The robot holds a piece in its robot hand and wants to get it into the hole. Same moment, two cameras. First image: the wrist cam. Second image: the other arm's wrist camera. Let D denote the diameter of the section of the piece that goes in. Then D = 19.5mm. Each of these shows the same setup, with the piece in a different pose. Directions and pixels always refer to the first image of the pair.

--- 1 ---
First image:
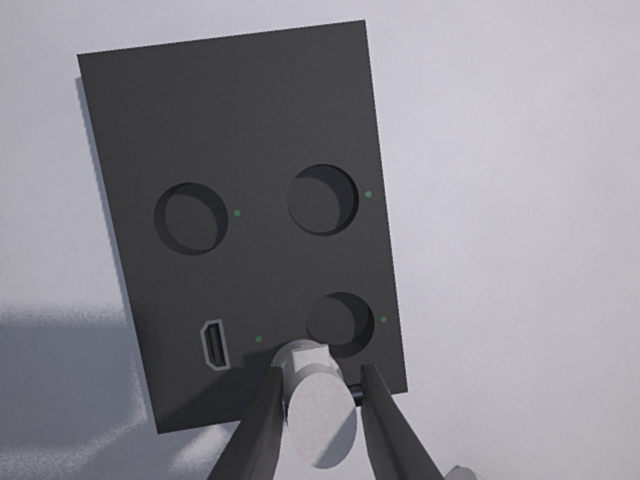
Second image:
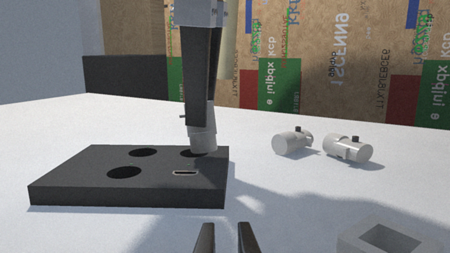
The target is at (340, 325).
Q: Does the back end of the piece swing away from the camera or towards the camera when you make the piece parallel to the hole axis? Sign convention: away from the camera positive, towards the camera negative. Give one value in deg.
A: 6
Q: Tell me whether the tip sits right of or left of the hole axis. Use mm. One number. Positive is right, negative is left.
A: -14.5
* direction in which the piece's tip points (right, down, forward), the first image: [-0.18, 0.00, 0.98]
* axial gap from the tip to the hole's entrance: 6.7 mm

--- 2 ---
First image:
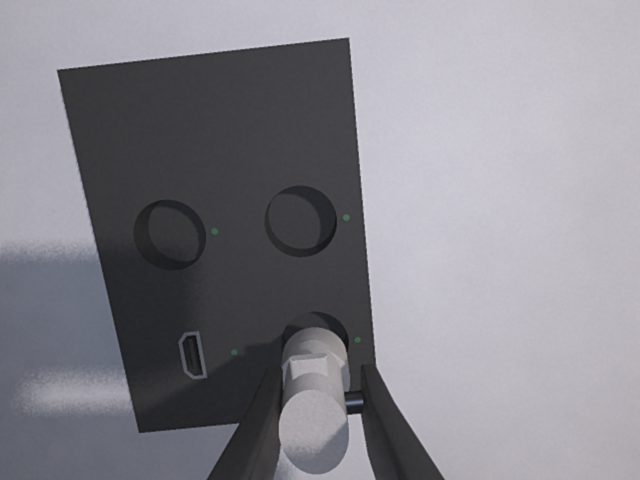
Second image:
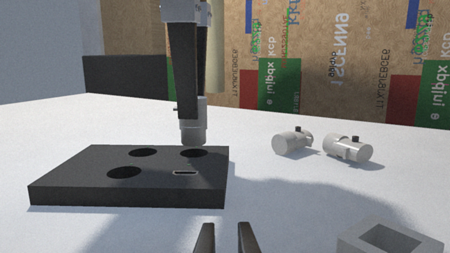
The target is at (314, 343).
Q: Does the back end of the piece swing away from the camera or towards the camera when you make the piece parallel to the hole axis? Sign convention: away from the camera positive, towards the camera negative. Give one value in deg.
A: 0
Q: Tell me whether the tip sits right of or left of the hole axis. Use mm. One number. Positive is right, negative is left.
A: 0.0
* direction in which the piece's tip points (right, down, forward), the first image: [-0.01, -0.21, 0.98]
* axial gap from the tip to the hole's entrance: 8.1 mm

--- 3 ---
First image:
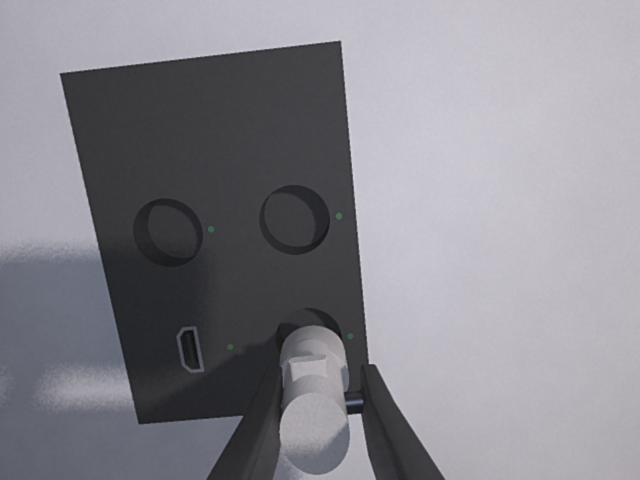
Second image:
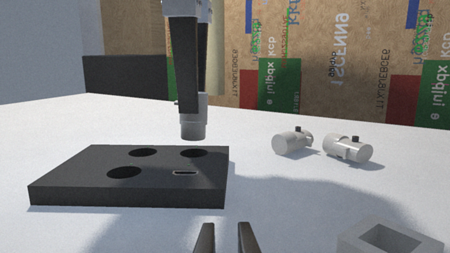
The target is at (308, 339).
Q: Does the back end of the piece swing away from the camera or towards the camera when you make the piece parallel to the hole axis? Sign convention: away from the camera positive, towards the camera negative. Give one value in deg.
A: -2
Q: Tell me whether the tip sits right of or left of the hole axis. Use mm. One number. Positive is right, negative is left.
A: 1.7
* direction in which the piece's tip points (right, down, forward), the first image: [-0.03, -0.25, 0.97]
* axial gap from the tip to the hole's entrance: 11.4 mm

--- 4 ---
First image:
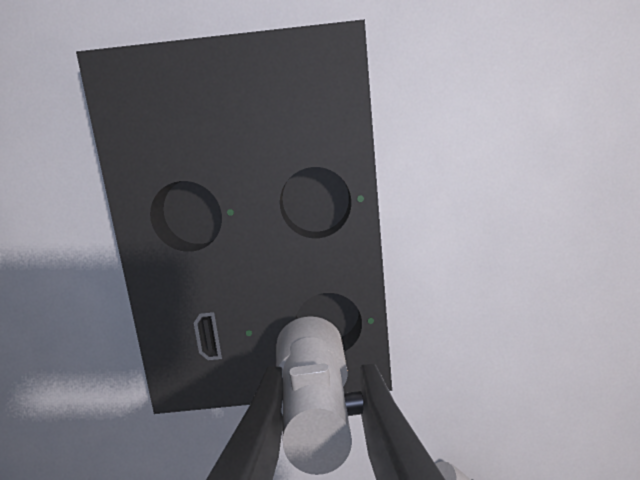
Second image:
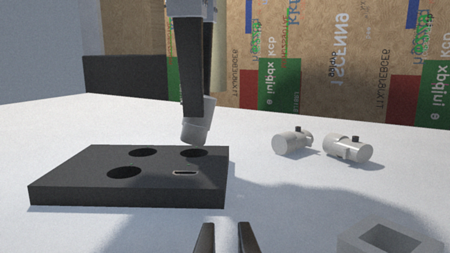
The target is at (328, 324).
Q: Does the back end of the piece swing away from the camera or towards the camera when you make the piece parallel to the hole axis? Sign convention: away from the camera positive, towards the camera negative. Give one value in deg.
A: -13
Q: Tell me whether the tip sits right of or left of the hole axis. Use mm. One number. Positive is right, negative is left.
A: -6.3
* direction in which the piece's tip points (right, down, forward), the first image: [-0.08, -0.42, 0.90]
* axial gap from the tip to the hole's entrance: 11.1 mm

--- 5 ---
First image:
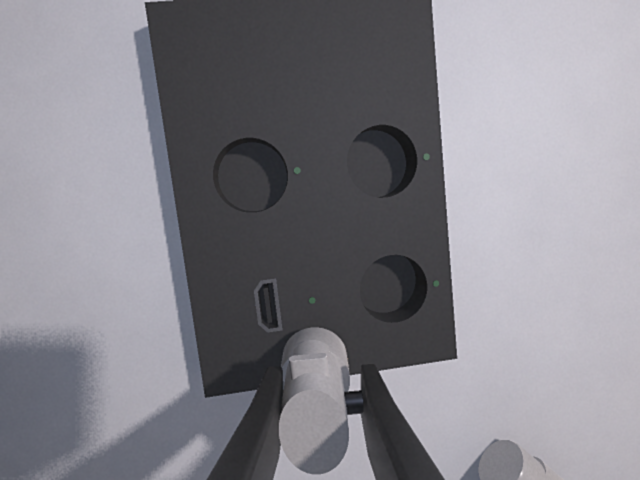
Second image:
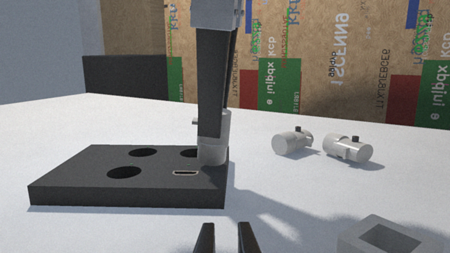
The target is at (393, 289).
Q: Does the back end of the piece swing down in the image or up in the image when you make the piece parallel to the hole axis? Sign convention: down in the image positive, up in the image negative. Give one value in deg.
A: -6
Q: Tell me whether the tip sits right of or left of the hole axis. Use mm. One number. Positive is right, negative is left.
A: -26.0
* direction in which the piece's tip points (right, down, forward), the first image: [-0.01, -0.21, 0.98]
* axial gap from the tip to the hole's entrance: 4.9 mm
